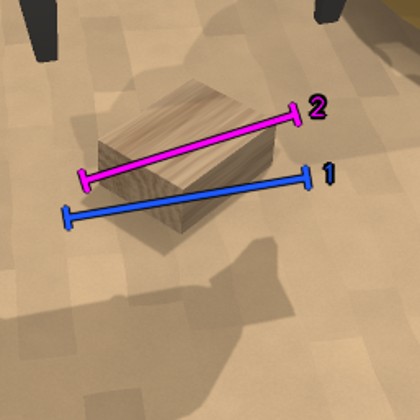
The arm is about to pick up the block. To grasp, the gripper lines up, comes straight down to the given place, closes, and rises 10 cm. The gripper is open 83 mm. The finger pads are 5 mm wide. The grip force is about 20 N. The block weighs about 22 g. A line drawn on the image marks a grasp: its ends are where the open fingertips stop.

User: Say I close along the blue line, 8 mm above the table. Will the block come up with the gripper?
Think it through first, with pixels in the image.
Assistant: Open fingertips: (67, 218) and (306, 177)
Way in: clear.
The fingers overlap it by 11 mm from their tips.
They meet a corner or a slope.
That's too steep for friction to hold.
Answer: No
